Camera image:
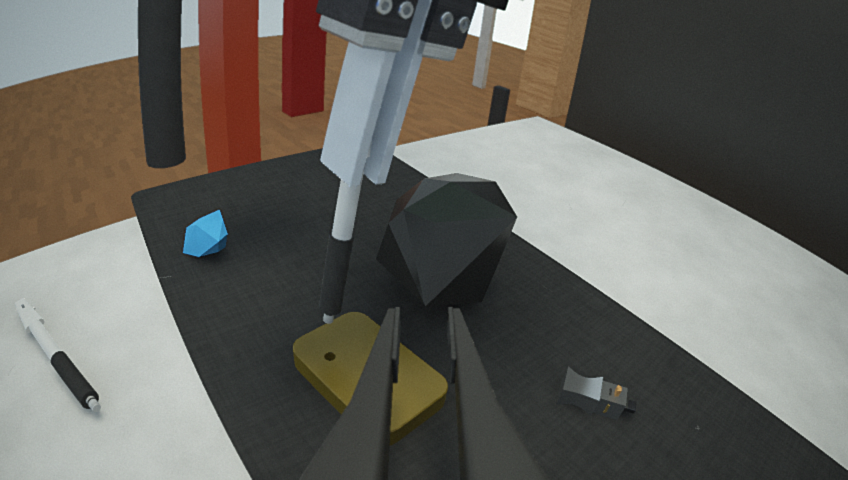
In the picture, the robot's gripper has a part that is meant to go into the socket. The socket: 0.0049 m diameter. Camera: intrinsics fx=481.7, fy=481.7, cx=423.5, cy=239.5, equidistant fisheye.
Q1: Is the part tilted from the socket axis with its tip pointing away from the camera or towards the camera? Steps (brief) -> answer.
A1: Tip at (328,320)
50 mm back along its center line: (345,212)
If it were straight, that would be at (326,217)
The difference has a component of 7.2 px away from the camera
At about 1.4 px/mm, that's 7.2 / 1.4 = 5.1 mm
Its upper end leans asin(5.1 / 50) = 6° that way, so its tip points towards the camera
Answer: Towards
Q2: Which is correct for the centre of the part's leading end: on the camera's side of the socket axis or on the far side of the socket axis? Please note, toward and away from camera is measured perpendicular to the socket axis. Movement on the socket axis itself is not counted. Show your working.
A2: Tip at (328,320), socket at (330,356)
Gap along the axis ≈ 14.5 mm
Pushed straight in, it lands at (329,344)
Its miss has a component of 11.7 px away from the camera
Scale that way ≈ 1.67 px/mm
Offset = 11.7 / 1.67 = 7.0 mm
Answer: Far side
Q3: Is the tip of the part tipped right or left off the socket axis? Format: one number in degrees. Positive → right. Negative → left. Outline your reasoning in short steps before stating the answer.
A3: Tip at (328,320)
50 mm back along its center line: (345,212)
If it were straight, that would be at (326,217)
The difference has a component of 19.1 px right
At about 2.74 px/mm, that's 19.1 / 2.74 = 7.0 mm
Its upper end leans asin(7.0 / 50) = 8° that way, so its tip points left
Answer: -8
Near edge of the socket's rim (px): (330,360)
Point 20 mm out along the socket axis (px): (328,322)
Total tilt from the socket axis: 10°
